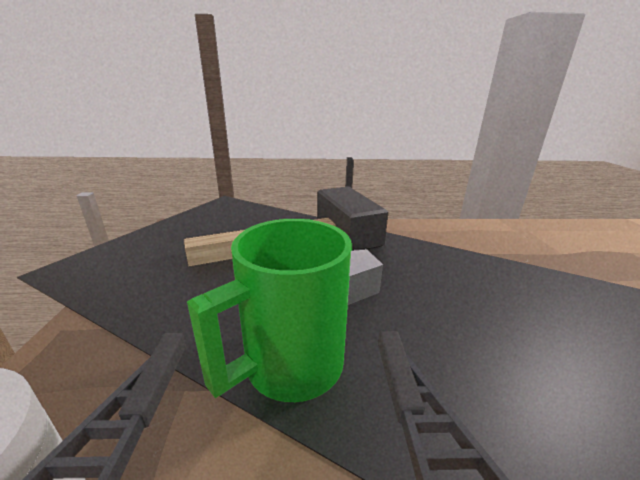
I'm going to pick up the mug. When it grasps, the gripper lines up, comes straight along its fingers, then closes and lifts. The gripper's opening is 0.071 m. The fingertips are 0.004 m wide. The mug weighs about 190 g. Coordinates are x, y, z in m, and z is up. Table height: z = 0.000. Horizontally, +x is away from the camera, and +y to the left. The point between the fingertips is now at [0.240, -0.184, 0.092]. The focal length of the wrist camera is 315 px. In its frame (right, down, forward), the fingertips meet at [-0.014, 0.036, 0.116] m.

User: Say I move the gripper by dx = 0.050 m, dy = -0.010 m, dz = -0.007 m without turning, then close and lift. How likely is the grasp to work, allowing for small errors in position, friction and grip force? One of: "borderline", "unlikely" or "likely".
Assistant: unlikely

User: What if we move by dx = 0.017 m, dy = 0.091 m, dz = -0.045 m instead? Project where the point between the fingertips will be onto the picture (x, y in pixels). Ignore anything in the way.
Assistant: [100, 379]

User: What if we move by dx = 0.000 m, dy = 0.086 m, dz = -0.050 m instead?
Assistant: [91, 422]
